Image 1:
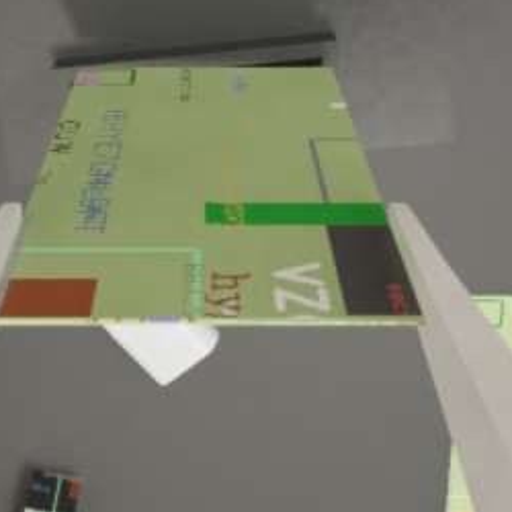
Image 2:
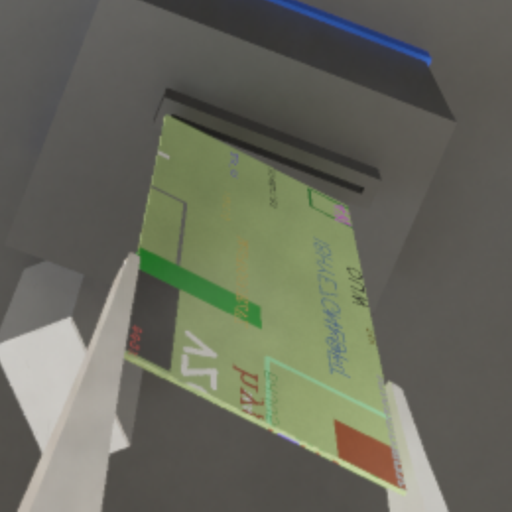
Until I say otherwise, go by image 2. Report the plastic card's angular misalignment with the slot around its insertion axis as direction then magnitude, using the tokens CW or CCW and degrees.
CW 6.1
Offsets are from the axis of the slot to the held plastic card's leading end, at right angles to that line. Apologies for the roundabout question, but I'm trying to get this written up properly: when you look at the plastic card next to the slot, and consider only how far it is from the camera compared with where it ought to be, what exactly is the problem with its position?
It's too far from the camera
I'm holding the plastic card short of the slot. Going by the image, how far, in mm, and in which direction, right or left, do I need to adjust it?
2.8 mm, right
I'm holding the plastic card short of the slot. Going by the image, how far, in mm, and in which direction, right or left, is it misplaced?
2.8 mm, left
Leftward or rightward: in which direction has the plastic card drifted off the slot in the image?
Leftward
